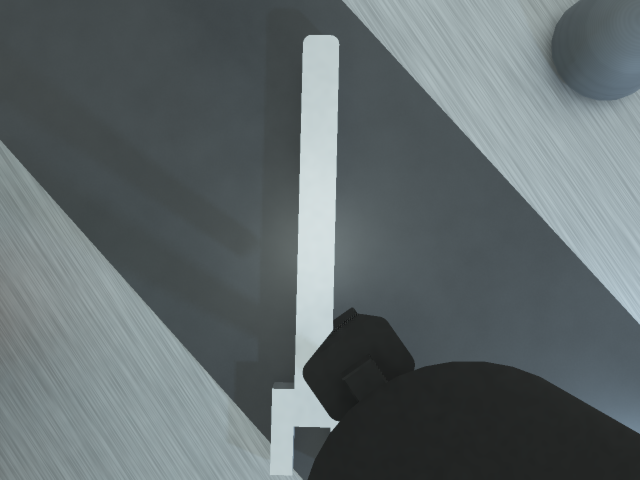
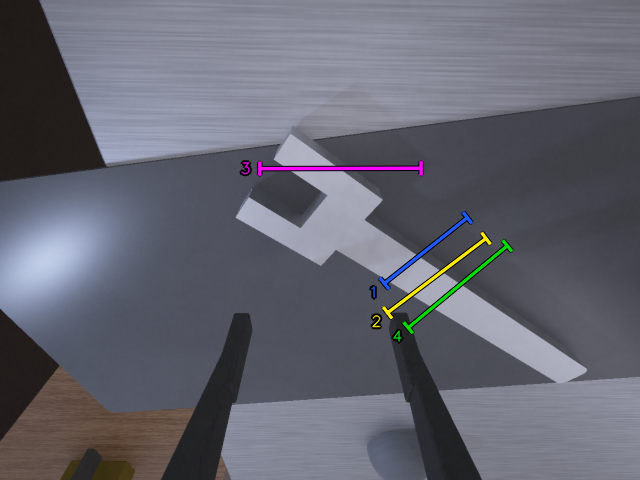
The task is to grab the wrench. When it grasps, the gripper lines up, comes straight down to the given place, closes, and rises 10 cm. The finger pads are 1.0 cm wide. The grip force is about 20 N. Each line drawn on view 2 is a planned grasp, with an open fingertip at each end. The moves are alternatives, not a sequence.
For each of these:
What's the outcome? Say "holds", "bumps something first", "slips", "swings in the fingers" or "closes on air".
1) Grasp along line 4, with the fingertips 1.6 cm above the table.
closes on air
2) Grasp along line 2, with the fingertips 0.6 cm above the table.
holds
